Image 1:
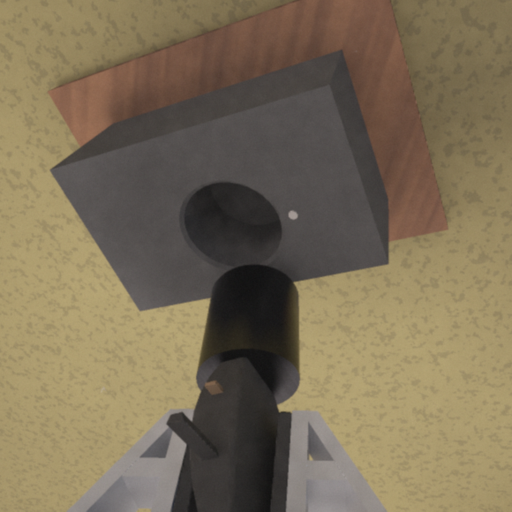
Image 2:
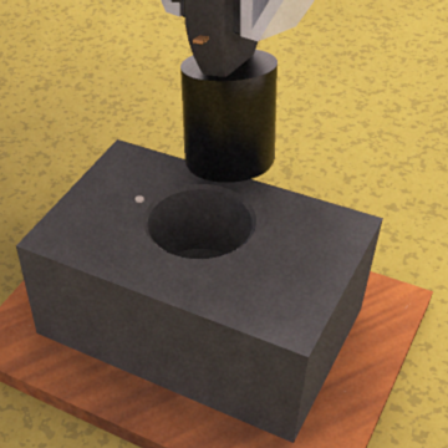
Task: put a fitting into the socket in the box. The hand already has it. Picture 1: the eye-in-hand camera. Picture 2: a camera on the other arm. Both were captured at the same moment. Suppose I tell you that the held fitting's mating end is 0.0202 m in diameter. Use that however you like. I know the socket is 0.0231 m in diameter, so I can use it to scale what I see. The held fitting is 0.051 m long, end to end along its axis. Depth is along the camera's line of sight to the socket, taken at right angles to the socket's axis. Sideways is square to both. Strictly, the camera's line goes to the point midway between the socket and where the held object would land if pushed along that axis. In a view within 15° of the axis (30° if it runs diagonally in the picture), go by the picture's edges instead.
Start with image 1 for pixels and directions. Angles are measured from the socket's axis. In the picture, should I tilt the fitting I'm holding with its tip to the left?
No
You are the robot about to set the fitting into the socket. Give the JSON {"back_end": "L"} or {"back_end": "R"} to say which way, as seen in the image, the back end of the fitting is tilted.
{"back_end": "R"}
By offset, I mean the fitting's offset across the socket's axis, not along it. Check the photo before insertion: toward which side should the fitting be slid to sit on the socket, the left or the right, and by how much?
The left, 10.9 mm
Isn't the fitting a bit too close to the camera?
No
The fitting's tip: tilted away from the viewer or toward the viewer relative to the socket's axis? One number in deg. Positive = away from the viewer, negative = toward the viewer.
-2
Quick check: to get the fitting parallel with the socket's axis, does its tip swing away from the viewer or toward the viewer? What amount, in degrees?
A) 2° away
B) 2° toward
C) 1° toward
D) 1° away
A
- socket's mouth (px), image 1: (231, 228)
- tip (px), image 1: (255, 294)
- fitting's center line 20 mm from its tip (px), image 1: (249, 369)
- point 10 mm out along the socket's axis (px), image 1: (218, 254)
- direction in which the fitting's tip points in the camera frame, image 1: [-0.03, -0.58, 0.81]
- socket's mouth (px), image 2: (199, 219)
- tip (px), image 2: (229, 162)
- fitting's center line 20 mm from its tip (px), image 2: (228, 76)
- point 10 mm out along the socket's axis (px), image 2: (199, 183)
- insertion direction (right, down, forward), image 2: [0.06, 0.67, 0.74]
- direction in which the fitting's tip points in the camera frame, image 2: [0.08, 0.80, 0.60]
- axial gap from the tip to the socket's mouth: 4.3 mm
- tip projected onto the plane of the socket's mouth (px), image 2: (228, 177)
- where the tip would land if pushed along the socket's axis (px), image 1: (259, 282)
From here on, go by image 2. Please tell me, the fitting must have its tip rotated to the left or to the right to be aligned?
To the left.
